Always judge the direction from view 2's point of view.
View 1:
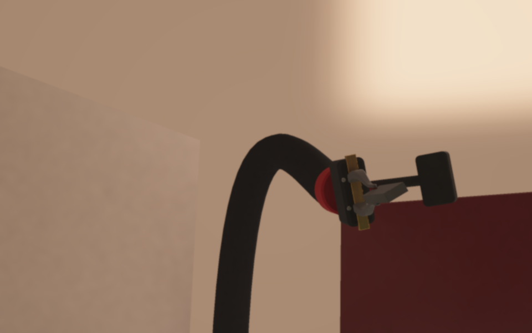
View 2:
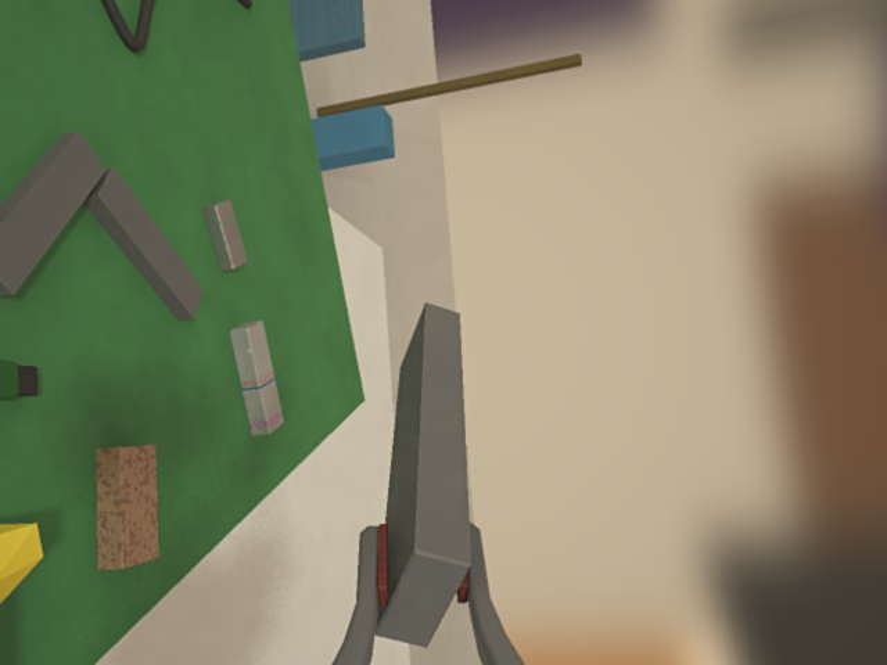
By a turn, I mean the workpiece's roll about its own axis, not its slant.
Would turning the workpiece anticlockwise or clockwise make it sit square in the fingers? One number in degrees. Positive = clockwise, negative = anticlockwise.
-18.7

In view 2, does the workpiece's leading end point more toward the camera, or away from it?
Away

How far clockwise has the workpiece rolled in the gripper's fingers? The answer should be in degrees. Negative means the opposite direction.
18.7
